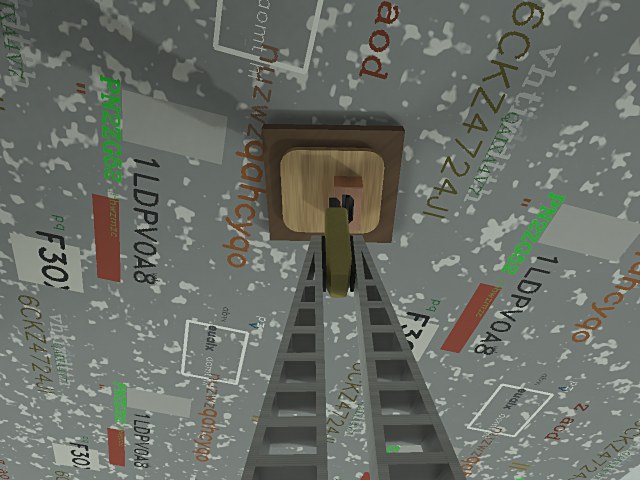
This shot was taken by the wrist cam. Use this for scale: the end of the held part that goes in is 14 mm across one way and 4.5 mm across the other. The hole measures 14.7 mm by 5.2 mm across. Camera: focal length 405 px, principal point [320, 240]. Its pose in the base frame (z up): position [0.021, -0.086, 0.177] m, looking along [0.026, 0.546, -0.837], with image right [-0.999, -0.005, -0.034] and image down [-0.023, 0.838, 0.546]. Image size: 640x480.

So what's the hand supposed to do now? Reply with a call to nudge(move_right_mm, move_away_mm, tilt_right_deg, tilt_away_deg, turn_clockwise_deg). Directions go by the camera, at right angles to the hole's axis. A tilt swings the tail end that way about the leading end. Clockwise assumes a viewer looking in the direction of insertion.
nudge(5.5, 5.4, -2, -13, 0)

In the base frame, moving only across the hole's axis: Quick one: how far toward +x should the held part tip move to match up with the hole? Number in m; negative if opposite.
-0.0058

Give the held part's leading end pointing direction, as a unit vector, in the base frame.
[0.05, -0.23, -0.97]

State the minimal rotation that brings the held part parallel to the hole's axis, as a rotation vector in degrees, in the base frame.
[13, 3, 0]

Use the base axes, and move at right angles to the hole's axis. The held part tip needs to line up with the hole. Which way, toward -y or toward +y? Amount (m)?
+y, 0.0051 m

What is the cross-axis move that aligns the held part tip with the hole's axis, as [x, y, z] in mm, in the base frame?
[-5.8, 5.1, 0.0]

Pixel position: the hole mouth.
[347, 209]

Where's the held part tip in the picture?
[334, 210]

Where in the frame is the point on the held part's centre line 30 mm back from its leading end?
[337, 266]

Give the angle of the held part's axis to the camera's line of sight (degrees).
42°

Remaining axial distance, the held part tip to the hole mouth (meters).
0.0098 m

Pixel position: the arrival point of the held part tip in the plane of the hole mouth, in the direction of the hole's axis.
[334, 199]
